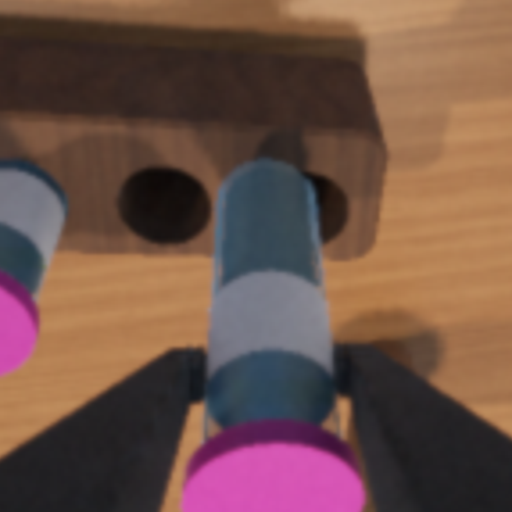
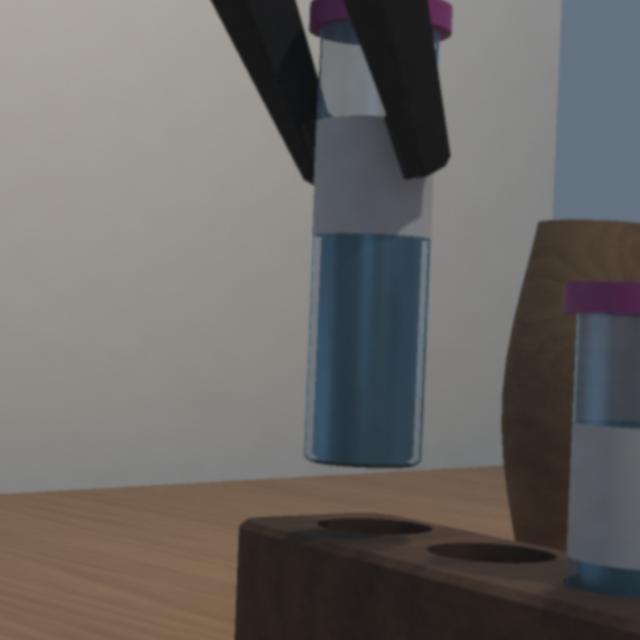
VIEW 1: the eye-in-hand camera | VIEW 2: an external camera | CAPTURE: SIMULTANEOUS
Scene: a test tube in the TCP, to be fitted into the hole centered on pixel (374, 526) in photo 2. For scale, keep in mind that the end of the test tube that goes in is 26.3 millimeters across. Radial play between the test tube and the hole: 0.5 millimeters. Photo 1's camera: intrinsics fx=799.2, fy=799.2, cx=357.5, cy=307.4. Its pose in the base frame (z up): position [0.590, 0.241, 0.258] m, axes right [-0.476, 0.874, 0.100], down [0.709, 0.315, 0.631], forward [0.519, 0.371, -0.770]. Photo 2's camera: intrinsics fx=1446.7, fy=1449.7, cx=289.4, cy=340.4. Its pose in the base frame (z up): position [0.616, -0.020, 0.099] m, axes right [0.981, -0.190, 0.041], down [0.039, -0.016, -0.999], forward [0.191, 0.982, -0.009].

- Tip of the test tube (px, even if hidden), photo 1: (266, 200)
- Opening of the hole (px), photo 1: (304, 212)
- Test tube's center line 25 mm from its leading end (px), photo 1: (267, 254)
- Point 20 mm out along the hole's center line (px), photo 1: (307, 250)
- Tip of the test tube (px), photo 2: (362, 462)
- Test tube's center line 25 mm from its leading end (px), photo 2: (366, 349)
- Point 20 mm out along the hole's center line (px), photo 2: (378, 440)
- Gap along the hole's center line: 16.1 mm
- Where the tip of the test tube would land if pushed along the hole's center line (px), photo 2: (359, 535)
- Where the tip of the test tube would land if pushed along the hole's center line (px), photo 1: (266, 171)
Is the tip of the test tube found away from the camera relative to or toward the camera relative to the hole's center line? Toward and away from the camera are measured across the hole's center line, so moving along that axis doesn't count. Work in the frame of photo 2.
Toward
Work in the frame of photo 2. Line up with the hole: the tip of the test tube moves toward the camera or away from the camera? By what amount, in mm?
17.5 mm away
